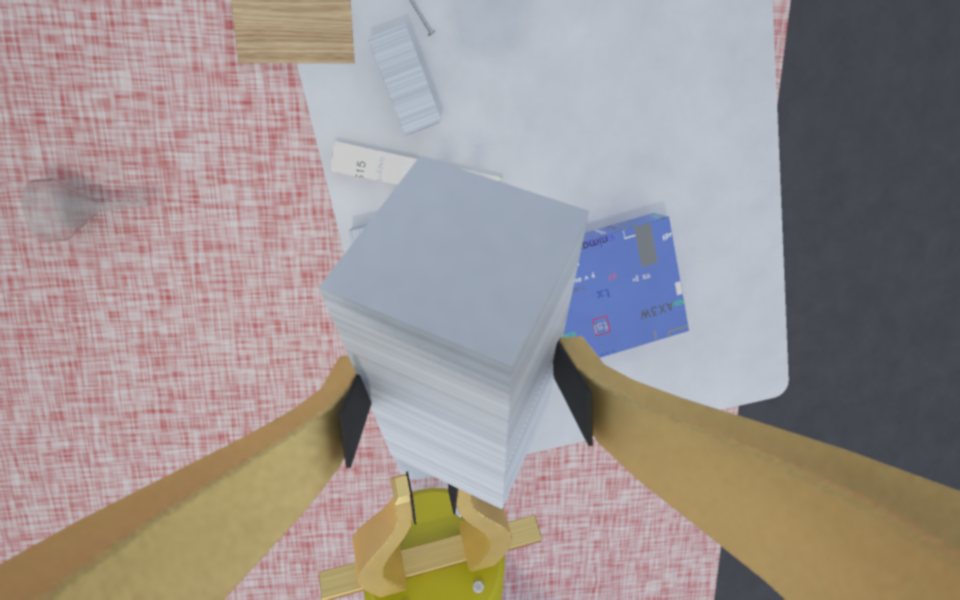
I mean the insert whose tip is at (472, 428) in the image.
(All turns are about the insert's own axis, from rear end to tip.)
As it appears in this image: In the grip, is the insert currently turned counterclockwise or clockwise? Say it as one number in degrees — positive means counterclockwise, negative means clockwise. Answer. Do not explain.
-30
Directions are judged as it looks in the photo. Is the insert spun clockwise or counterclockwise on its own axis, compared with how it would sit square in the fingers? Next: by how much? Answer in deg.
30 degrees clockwise
